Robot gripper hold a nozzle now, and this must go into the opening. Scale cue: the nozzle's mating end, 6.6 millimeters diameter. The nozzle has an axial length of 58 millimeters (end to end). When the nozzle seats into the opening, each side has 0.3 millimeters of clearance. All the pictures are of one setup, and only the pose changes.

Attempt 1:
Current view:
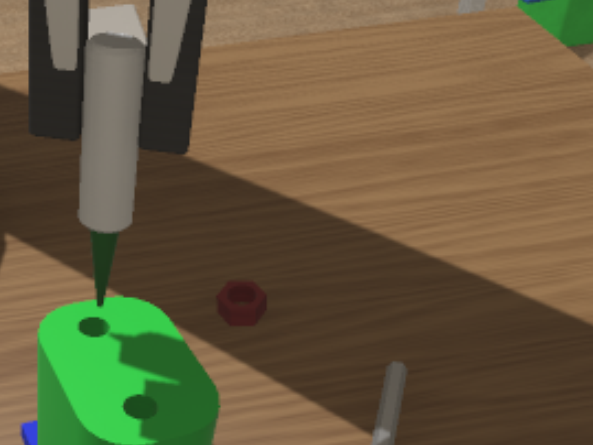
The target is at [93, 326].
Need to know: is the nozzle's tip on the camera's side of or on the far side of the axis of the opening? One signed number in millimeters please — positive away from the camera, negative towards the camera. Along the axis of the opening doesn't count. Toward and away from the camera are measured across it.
-1.0

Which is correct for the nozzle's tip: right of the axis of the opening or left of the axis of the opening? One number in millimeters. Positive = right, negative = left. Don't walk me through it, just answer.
1.0

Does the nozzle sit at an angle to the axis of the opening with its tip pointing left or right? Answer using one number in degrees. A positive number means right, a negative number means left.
0
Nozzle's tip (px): [99, 305]
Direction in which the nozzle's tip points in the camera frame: [-0.11, 0.79, 0.60]

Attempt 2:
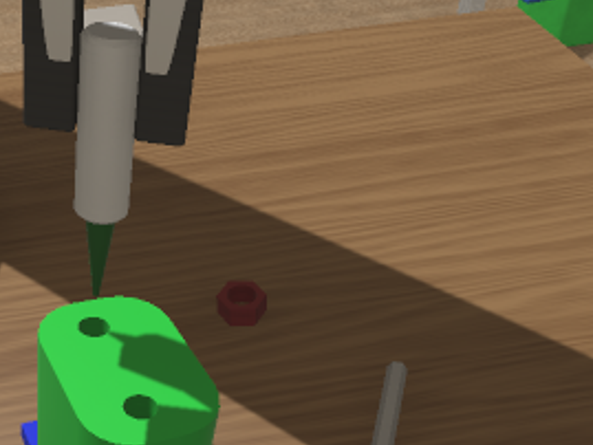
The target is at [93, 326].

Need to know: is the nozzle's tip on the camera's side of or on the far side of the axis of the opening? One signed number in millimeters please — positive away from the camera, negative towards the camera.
0.0

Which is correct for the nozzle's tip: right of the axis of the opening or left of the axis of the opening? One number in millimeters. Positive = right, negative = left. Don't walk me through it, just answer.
0.0

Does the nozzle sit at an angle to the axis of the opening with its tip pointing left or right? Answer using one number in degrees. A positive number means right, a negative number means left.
0
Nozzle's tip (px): [95, 295]
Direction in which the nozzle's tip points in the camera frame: [-0.12, 0.77, 0.63]

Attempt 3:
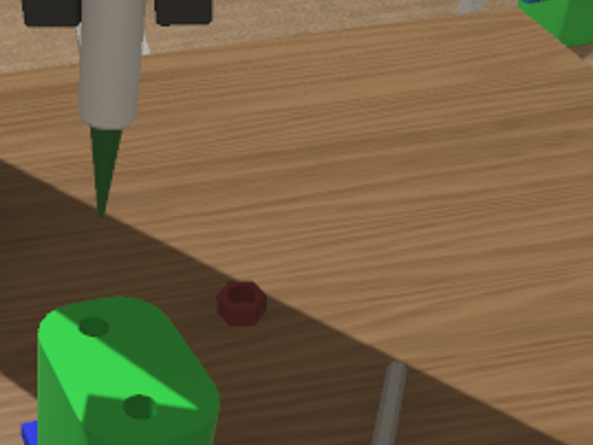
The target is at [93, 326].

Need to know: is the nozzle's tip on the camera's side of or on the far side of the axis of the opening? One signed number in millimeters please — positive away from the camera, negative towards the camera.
0.2

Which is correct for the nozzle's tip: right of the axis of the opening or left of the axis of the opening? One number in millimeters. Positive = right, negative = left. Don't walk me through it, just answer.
0.0

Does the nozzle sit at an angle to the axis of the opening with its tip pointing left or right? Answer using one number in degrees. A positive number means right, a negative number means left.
0
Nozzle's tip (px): [100, 215]
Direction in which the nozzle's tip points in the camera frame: [-0.12, 0.77, 0.63]

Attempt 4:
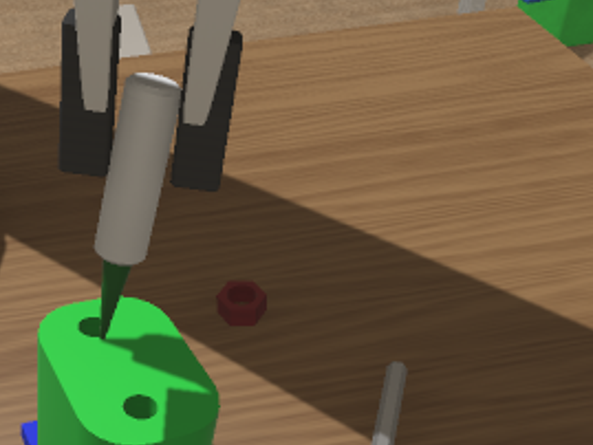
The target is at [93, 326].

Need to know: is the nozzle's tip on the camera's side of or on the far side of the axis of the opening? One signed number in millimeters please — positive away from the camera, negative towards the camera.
-4.2

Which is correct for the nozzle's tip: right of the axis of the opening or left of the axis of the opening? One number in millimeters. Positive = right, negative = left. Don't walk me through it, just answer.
2.0

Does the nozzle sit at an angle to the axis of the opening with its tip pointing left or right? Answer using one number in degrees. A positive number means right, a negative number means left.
-6
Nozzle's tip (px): [102, 337]
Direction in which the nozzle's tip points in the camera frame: [-0.22, 0.82, 0.53]

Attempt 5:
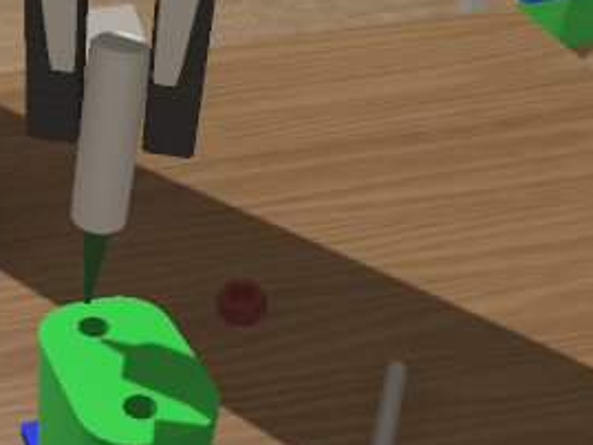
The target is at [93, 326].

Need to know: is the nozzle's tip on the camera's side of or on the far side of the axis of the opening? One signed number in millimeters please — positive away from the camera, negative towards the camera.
-2.6

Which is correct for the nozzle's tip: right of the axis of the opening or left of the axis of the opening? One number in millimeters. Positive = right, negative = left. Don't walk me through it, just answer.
-1.8

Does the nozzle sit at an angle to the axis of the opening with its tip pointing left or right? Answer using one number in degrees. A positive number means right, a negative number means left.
-3
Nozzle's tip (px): [87, 302]
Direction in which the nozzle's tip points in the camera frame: [-0.18, 0.74, 0.64]

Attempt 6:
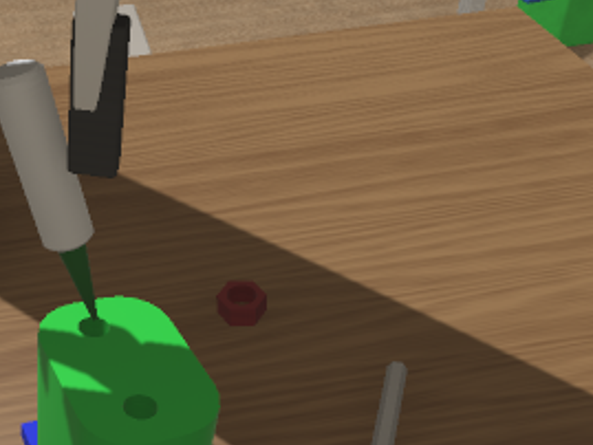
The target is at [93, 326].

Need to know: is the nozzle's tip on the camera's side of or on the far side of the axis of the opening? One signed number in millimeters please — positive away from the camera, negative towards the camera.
0.0

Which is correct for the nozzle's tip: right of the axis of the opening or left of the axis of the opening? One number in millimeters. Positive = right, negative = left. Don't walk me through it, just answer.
0.2

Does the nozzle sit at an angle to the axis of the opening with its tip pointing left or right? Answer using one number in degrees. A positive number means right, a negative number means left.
18
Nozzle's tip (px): [95, 318]
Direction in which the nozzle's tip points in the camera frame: [0.19, 0.77, 0.61]

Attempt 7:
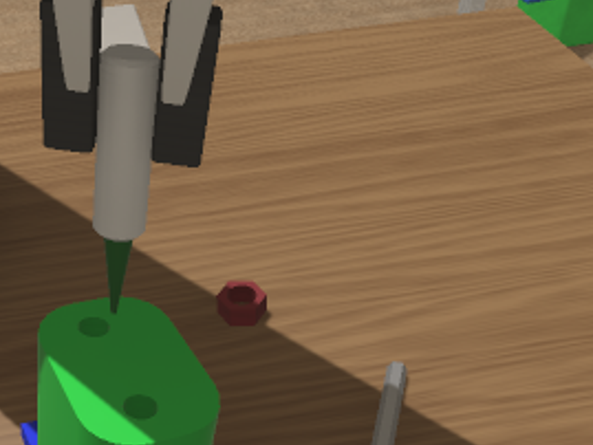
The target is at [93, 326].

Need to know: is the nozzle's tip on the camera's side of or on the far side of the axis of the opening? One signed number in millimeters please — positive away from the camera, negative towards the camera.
-0.4

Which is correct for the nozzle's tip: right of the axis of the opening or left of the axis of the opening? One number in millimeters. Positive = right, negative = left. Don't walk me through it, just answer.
4.2

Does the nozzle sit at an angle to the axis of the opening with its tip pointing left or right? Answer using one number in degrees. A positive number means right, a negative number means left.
1
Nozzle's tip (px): [113, 312]
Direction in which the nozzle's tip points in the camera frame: [-0.10, 0.79, 0.60]

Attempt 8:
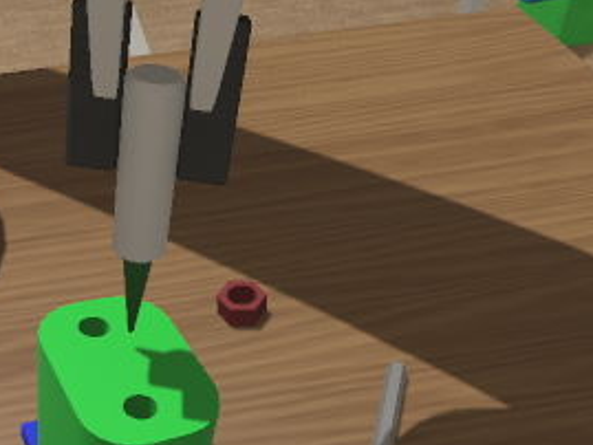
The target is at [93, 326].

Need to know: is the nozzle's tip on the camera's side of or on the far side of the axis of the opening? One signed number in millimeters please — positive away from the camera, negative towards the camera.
-5.7

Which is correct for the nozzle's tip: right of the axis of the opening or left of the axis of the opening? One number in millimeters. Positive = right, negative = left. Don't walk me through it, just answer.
8.2

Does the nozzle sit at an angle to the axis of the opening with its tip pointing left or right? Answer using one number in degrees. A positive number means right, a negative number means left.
0
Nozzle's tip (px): [130, 330]
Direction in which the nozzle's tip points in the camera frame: [-0.12, 0.77, 0.63]
